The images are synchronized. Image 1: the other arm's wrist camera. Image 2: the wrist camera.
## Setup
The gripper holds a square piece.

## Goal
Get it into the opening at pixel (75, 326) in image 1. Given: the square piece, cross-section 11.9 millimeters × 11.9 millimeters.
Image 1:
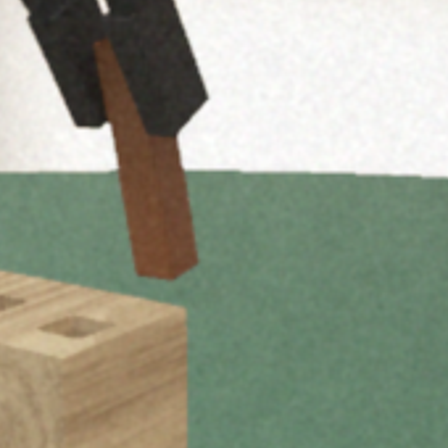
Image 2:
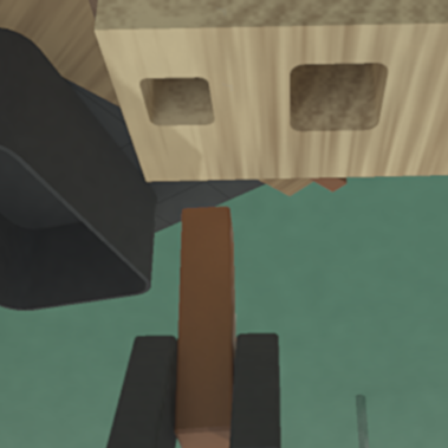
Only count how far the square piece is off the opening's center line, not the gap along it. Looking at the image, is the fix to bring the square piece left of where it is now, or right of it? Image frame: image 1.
The fix is to bring it left.
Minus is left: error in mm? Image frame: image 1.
22 mm
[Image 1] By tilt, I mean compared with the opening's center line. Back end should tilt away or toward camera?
away
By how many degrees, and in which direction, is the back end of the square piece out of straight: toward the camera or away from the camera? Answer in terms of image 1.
6°, toward the camera
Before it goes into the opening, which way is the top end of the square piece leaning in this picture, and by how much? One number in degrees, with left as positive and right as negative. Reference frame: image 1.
8°
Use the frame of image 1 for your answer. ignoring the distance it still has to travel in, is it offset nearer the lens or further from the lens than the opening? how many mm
further from the lens, 30 mm
